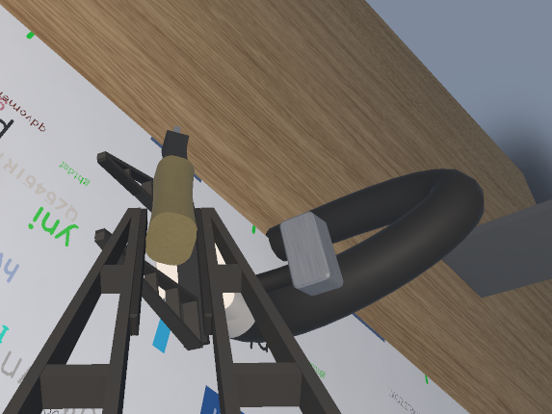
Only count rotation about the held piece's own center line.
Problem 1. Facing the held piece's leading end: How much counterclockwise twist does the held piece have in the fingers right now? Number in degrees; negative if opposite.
15
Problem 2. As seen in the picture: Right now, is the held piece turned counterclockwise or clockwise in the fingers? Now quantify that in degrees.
Clockwise, 15°
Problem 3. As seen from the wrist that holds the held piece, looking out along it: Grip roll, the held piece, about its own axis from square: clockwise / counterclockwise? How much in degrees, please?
Clockwise, 15°
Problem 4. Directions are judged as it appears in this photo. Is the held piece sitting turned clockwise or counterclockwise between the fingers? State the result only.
Clockwise
